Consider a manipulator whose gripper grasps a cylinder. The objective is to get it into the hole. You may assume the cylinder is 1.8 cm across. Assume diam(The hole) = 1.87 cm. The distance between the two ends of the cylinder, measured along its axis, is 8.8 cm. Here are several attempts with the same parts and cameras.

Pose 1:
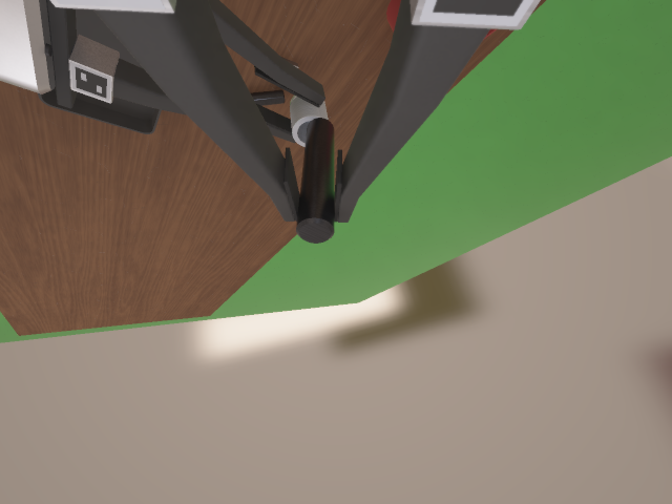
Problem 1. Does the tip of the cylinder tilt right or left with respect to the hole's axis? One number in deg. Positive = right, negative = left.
7
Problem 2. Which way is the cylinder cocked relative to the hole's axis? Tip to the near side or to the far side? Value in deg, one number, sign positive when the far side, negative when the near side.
10
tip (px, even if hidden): (320, 129)
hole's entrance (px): (311, 133)
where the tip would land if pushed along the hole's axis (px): (320, 128)

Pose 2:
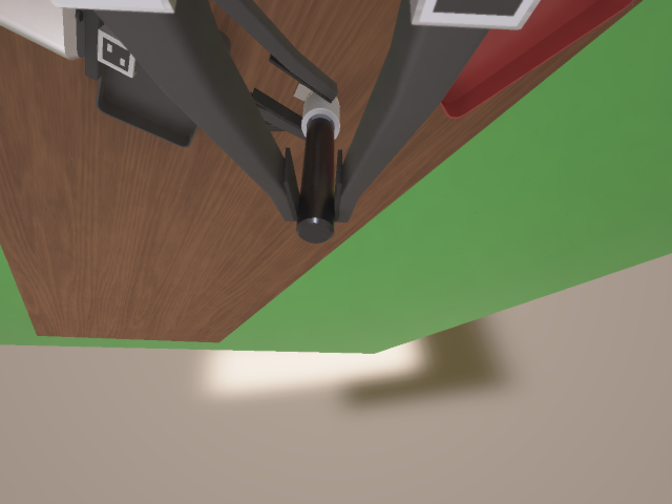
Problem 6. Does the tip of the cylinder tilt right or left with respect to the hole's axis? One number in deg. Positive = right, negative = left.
0
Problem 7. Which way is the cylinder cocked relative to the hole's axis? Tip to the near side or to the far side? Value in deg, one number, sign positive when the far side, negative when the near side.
0
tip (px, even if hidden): (320, 129)
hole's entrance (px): (320, 127)
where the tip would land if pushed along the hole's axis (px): (320, 127)
